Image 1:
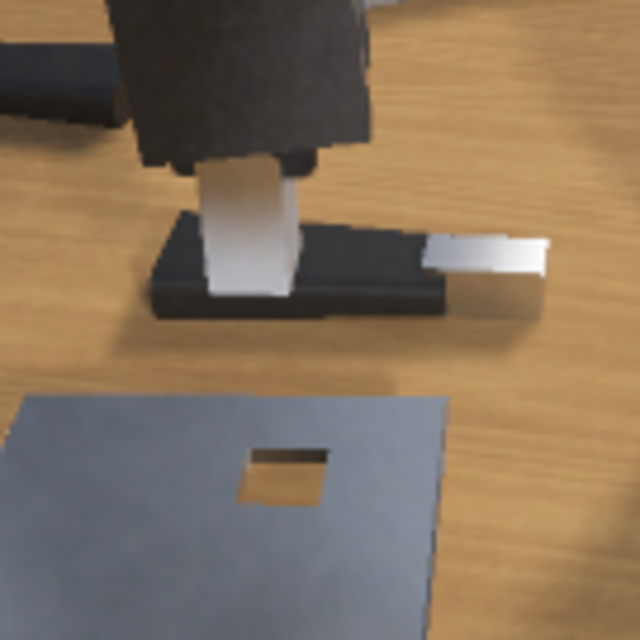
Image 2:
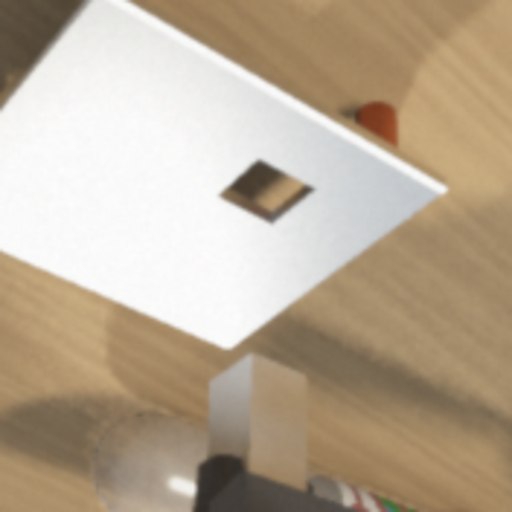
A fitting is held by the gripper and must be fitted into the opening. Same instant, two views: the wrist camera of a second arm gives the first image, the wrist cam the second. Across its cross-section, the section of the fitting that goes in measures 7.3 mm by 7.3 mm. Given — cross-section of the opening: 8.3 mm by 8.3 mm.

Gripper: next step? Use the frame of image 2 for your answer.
It's lined up and straight, so guide it straight in.
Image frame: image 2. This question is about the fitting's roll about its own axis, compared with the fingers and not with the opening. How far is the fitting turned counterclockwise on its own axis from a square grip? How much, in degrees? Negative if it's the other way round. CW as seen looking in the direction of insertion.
-7
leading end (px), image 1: (256, 271)
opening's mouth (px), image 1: (282, 476)
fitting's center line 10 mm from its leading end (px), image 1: (247, 179)
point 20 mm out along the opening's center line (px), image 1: (263, 312)
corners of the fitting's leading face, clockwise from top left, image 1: (223, 247), (301, 249), (289, 296), (209, 294)
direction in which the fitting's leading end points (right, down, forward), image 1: [0.00, 0.84, 0.55]
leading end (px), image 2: (258, 377)
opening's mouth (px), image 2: (265, 192)
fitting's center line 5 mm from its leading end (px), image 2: (257, 419)
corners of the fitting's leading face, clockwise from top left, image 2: (210, 379), (251, 351), (307, 375), (264, 401)
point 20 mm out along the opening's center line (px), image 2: (260, 341)
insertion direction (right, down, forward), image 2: [0.03, -0.91, 0.40]
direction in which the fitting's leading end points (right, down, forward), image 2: [0.02, -0.93, 0.38]
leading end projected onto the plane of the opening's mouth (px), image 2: (263, 191)
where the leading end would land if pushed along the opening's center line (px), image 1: (280, 475)
